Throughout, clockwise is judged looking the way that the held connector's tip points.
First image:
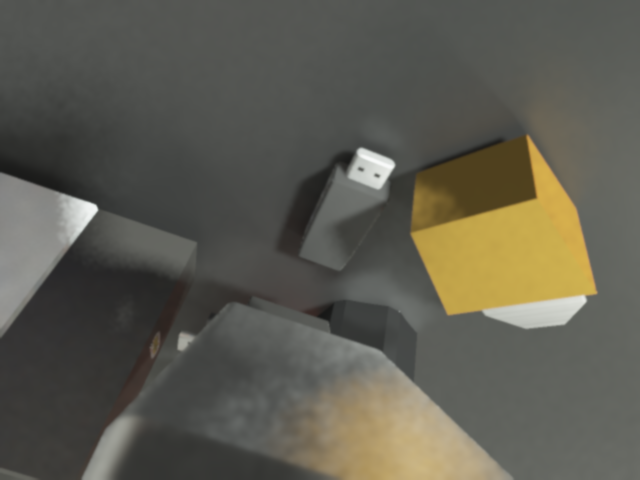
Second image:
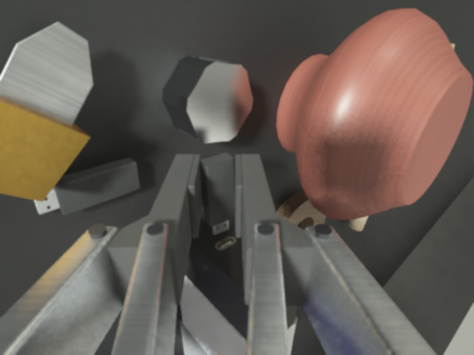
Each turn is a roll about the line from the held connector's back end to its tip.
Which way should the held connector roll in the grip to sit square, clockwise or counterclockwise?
clockwise
